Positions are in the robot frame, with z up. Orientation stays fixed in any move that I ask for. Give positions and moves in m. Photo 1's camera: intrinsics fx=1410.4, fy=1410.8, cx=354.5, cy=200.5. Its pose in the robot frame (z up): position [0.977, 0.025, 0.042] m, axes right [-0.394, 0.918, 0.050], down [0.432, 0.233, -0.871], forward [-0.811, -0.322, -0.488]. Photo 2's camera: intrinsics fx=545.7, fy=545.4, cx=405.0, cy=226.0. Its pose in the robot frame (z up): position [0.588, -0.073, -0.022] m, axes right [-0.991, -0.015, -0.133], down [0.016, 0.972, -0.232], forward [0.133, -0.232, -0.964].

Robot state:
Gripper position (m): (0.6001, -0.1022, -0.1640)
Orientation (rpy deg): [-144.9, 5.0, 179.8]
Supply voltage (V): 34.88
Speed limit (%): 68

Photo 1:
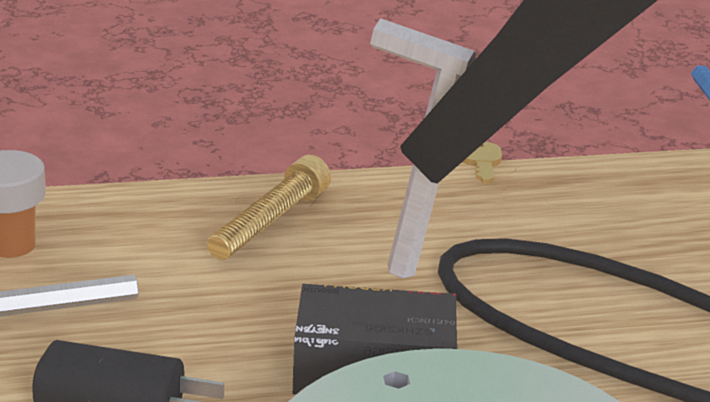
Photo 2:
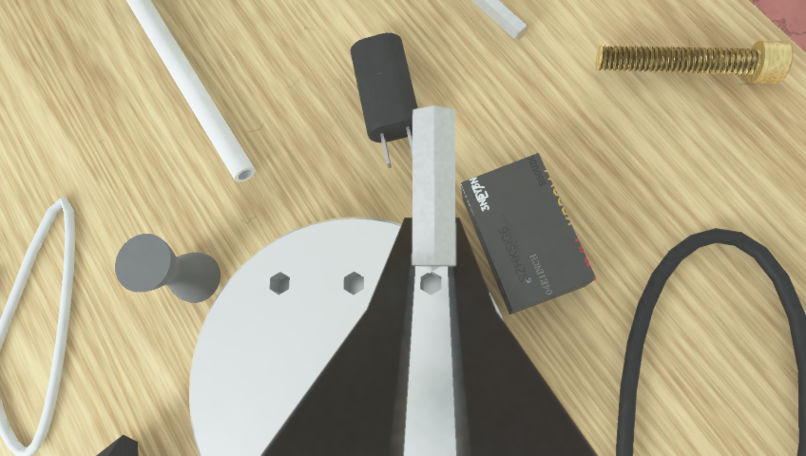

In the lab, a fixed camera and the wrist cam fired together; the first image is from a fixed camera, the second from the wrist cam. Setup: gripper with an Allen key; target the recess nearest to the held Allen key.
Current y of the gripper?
-0.1022 m
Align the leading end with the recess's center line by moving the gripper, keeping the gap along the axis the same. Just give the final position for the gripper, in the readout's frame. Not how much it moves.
(0.6032, -0.0995, -0.1640)
